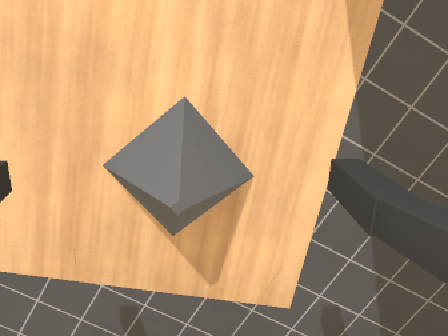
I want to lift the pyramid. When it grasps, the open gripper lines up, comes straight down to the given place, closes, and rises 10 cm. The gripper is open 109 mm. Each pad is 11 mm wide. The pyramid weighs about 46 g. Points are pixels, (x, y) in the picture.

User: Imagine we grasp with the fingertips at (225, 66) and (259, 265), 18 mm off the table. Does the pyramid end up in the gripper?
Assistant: No.
